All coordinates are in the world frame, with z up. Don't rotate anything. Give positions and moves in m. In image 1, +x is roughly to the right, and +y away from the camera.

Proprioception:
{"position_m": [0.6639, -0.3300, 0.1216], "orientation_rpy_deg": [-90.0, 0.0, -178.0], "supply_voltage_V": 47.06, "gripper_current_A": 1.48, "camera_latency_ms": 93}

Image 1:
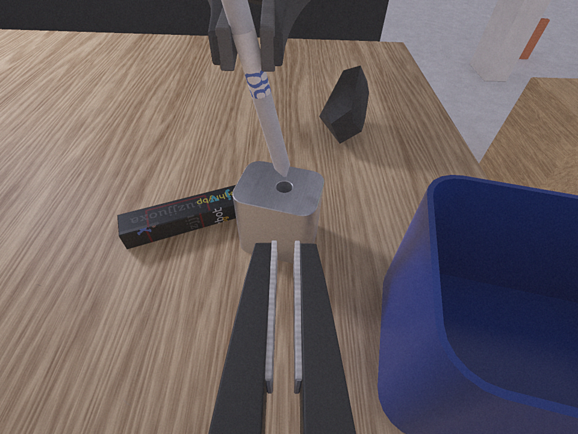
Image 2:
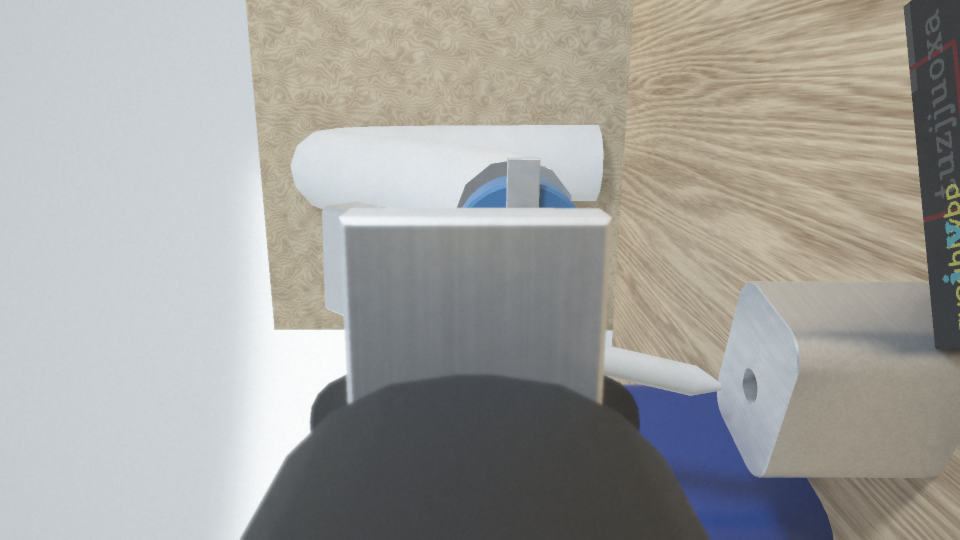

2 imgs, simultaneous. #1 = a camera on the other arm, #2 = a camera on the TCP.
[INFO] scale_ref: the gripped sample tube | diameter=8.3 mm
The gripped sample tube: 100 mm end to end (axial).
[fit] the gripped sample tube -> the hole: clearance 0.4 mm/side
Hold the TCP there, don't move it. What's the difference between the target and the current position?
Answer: [0.0000, 0.0000, 0.0000]
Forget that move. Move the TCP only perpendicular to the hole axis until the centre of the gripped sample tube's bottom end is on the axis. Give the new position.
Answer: [0.6637, -0.3301, 0.1216]
